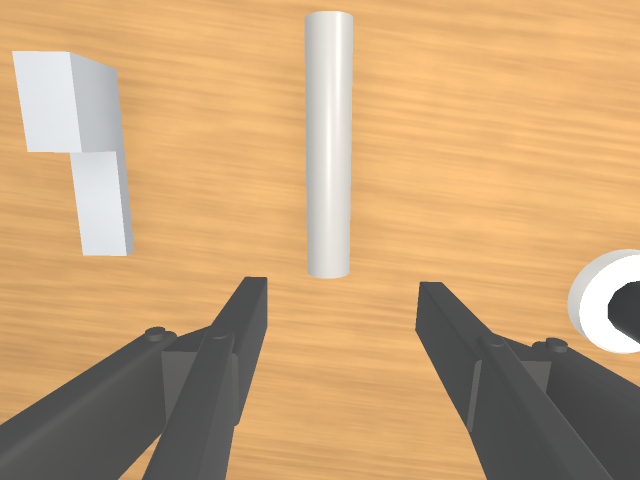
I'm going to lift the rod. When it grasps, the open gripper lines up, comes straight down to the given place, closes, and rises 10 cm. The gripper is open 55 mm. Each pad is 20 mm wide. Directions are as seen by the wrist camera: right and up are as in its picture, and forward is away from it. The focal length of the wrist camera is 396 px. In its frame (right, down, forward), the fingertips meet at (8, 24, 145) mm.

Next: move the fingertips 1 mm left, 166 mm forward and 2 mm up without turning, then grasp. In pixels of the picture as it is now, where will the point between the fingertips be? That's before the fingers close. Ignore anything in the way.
(328, 267)

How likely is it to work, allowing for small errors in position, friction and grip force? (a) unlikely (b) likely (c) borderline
a

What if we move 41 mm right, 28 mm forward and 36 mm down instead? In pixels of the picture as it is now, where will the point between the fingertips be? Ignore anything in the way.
(433, 377)

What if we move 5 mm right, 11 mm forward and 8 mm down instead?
(353, 320)

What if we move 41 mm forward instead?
(337, 290)

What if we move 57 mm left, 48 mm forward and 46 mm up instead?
(221, 193)

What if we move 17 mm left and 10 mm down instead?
(295, 330)

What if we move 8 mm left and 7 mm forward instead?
(319, 301)

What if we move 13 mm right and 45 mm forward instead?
(364, 289)

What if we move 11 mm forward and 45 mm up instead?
(340, 186)
